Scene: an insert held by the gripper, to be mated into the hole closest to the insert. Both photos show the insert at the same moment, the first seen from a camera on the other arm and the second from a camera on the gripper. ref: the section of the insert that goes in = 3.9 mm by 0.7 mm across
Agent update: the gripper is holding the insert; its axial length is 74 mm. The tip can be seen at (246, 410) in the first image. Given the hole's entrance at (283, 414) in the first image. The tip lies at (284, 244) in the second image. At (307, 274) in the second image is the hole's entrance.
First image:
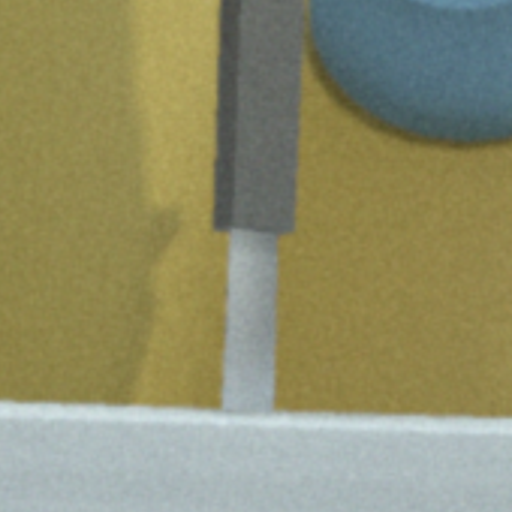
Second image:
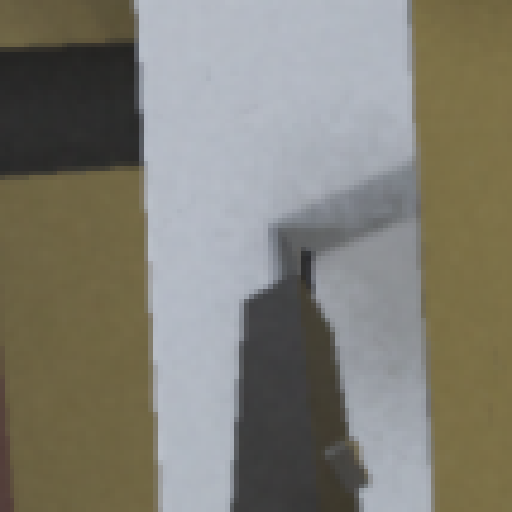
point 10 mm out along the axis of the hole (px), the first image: (280, 274)
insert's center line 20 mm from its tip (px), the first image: (256, 139)
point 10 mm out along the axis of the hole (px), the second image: (311, 325)
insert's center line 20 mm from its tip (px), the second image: (290, 361)
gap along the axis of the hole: 0.2 mm
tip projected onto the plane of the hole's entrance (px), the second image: (284, 243)
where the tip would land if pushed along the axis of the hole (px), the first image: (246, 414)

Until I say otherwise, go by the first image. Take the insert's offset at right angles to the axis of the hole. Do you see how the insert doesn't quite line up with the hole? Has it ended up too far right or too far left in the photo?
It's ended up too far left.

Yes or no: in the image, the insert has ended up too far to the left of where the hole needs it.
Yes

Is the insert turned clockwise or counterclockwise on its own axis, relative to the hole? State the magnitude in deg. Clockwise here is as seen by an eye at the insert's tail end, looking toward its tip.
27.5° counterclockwise

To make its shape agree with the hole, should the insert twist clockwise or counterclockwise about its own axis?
clockwise

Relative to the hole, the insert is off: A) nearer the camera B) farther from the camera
A

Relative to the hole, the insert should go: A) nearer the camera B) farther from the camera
B

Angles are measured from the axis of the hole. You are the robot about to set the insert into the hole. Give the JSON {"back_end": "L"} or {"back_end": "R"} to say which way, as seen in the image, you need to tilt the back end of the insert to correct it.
{"back_end": "L"}

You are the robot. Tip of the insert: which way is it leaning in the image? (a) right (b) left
b

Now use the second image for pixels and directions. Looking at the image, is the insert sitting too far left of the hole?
Yes

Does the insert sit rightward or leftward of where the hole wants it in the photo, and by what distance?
Leftward, 1.7 mm

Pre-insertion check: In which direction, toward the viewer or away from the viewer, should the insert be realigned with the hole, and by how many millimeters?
Away from the viewer, 2.6 mm

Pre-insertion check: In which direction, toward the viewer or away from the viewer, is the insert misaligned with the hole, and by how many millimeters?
Toward the viewer, 2.6 mm
